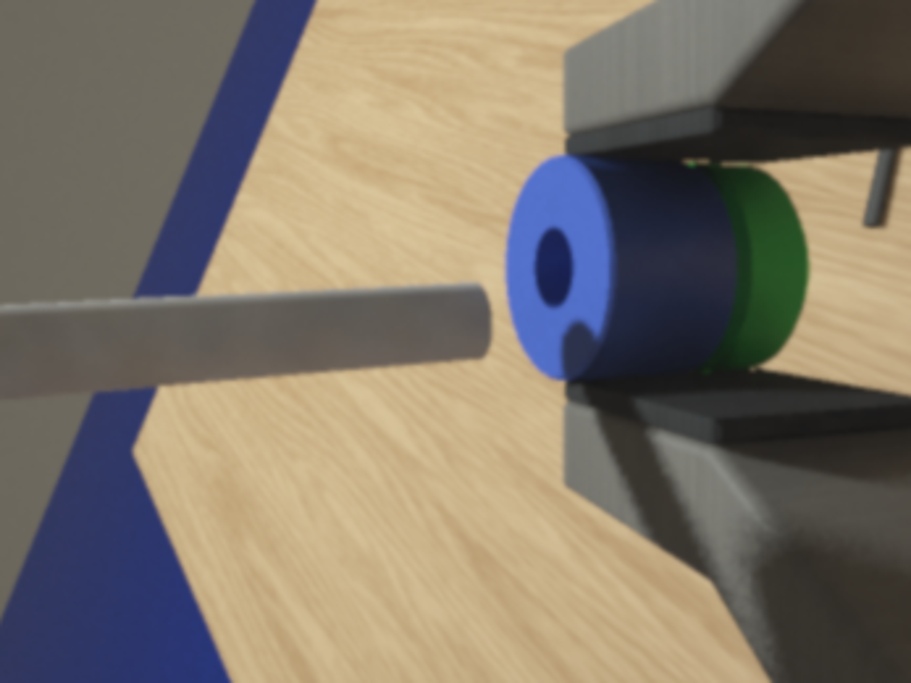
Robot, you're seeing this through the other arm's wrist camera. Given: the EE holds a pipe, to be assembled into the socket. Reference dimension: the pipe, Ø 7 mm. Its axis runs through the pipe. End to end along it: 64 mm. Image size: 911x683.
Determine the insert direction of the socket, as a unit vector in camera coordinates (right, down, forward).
[0.84, 0.01, 0.55]

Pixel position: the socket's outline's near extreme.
(573, 266)

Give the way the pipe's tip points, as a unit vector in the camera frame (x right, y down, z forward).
[0.86, -0.03, 0.51]

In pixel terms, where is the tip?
(477, 320)

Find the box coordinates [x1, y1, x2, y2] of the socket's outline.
[534, 227, 573, 308]

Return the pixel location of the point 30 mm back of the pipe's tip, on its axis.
(116, 345)

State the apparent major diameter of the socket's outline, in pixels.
81 px

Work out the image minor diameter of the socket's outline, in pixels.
39 px

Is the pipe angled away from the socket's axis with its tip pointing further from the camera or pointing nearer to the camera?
nearer

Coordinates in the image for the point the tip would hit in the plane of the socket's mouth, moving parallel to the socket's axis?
(553, 318)

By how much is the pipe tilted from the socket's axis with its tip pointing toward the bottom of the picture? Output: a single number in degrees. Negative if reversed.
-2

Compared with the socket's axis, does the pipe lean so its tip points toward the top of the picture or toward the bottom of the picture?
up

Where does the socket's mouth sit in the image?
(553, 268)
